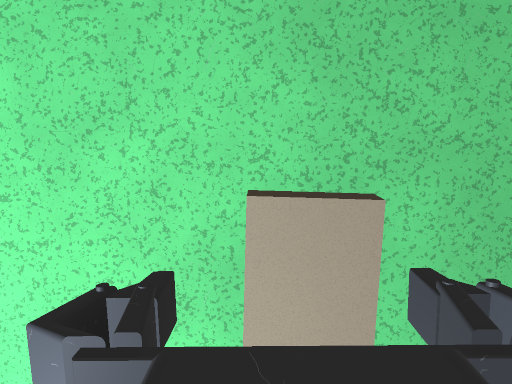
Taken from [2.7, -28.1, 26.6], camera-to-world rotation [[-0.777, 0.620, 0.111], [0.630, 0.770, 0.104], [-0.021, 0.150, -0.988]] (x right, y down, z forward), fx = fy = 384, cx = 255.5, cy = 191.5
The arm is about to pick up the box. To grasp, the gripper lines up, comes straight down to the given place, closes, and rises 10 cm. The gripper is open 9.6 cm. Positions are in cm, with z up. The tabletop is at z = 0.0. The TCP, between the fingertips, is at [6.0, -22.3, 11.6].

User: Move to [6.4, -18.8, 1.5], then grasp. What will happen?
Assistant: It's held firmly, and lifts cleanly.
